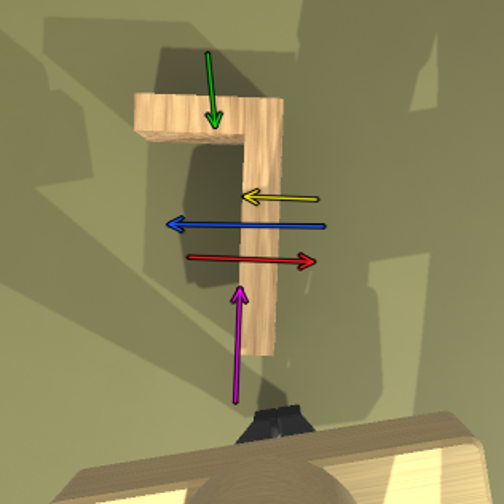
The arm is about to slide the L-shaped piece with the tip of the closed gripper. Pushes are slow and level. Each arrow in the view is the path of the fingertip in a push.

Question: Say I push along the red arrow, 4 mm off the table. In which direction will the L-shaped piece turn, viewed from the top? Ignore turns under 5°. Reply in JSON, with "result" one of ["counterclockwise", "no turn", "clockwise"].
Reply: {"result": "counterclockwise"}
